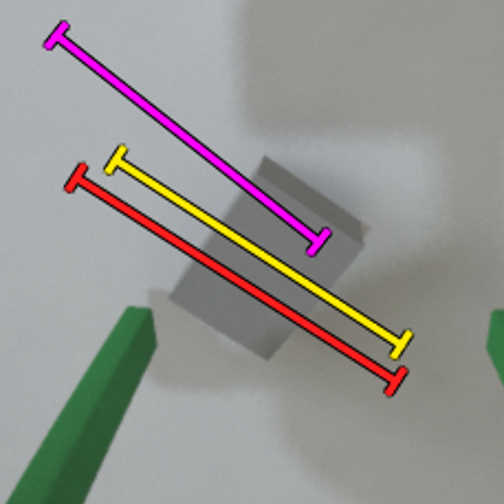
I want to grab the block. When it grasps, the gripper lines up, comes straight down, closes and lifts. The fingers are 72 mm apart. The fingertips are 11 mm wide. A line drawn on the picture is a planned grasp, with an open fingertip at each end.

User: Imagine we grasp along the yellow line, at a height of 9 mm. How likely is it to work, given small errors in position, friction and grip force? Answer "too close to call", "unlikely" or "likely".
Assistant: likely
